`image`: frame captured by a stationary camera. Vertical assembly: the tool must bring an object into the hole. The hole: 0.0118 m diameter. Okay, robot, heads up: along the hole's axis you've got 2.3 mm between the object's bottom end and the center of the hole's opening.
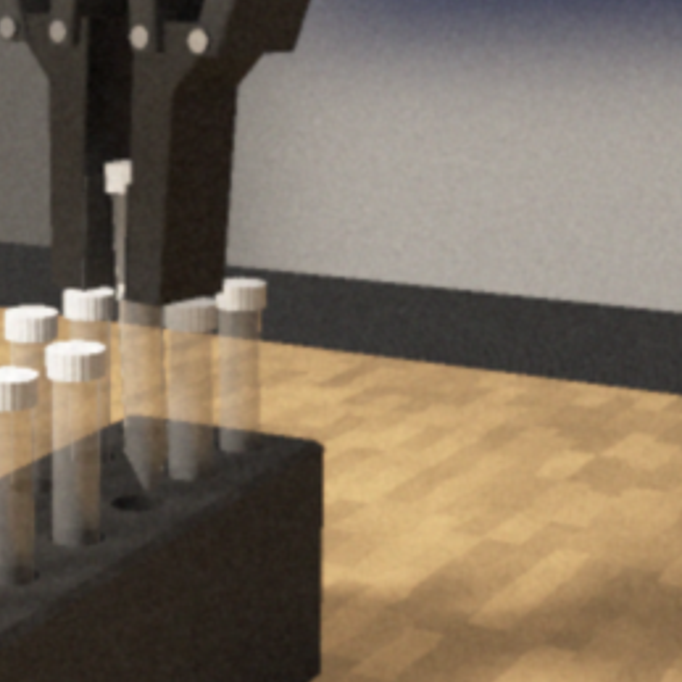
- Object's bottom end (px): (149, 489)
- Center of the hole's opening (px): (137, 503)
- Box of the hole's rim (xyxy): [110, 495, 164, 511]
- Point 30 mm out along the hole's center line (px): (136, 369)
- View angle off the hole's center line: 72°
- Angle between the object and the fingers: 5°
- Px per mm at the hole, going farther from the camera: 1.4
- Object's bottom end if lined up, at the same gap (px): (137, 493)
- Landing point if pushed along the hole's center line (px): (149, 498)
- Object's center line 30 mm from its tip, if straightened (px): (149, 356)
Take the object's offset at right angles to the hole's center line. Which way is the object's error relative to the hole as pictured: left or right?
Right
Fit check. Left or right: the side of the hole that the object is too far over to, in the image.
Right
